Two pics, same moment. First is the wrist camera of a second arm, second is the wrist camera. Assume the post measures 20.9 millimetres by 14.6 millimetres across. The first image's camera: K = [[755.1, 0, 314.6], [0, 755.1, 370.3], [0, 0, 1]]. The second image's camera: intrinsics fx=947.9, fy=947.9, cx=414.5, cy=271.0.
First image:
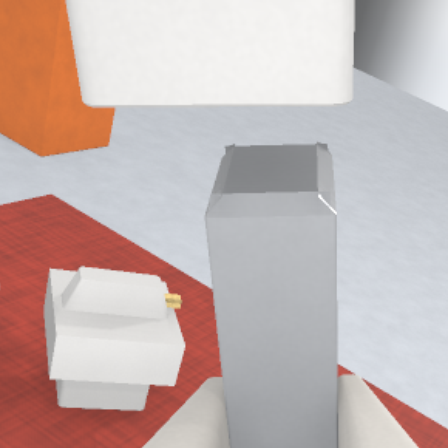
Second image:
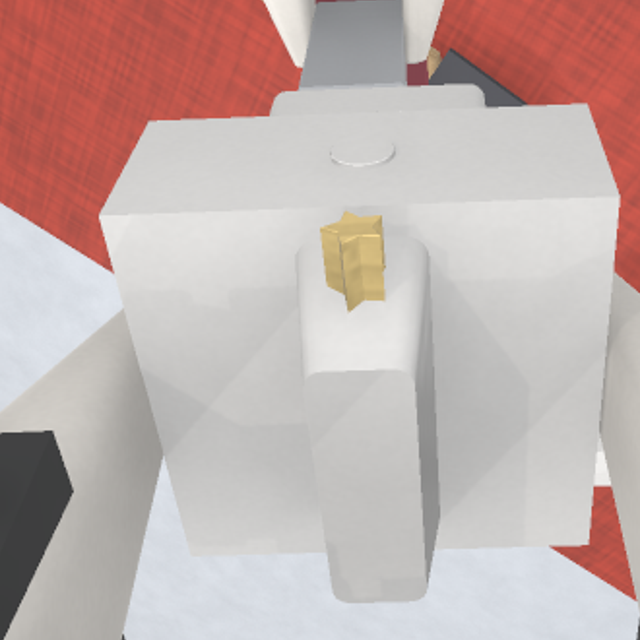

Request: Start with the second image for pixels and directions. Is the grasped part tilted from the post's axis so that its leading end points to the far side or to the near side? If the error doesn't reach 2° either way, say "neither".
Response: neither

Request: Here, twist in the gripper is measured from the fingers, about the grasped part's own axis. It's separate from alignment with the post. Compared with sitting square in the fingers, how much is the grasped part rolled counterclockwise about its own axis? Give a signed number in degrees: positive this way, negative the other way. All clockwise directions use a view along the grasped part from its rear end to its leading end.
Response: 0

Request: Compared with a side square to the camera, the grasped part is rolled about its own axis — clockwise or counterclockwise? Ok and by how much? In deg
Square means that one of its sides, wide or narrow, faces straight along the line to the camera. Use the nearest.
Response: Counterclockwise, 6°

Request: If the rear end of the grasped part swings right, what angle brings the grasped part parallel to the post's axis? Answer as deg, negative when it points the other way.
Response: +1

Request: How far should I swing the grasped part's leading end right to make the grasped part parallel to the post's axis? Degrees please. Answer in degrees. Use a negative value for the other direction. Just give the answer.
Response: -1

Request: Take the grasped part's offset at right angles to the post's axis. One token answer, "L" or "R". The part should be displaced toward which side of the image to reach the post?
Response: L
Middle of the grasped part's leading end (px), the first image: (231,70)
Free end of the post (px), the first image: (273,166)
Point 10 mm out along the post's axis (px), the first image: (268,79)
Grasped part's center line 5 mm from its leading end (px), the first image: (228,22)
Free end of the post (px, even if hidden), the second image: (356,160)
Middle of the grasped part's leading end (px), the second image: (385,201)
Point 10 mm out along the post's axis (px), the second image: (353,195)
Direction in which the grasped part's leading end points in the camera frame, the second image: [0.00, -0.57, 0.82]
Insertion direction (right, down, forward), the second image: [-0.02, -0.56, 0.83]
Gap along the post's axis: 11 mm
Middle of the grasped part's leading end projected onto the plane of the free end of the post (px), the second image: (386,163)
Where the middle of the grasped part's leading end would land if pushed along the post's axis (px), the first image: (238,165)
